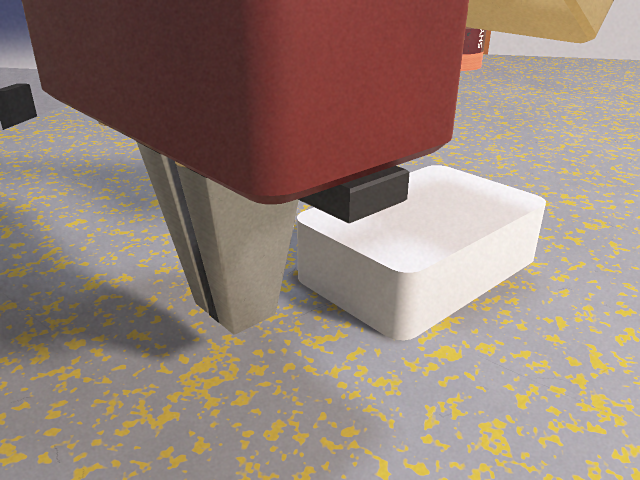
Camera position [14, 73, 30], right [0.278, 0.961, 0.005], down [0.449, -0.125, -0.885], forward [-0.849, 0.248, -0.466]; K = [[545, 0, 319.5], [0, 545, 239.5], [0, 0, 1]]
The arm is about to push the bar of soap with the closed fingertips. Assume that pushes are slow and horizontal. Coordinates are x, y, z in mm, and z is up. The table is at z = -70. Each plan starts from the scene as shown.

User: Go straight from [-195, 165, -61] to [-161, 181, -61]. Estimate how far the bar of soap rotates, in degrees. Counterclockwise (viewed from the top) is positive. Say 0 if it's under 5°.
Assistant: -26

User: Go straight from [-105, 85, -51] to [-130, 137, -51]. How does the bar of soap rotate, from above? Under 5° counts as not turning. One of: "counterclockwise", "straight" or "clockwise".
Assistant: straight

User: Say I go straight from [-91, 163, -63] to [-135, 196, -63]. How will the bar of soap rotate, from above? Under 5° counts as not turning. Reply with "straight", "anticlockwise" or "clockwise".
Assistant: anticlockwise

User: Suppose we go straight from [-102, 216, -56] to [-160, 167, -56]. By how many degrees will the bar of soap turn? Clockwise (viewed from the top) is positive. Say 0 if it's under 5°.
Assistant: -47

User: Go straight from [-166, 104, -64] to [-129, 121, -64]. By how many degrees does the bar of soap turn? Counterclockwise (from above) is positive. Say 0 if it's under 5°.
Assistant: 29

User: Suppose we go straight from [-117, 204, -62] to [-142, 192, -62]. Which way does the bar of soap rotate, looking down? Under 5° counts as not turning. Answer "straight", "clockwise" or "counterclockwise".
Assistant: counterclockwise
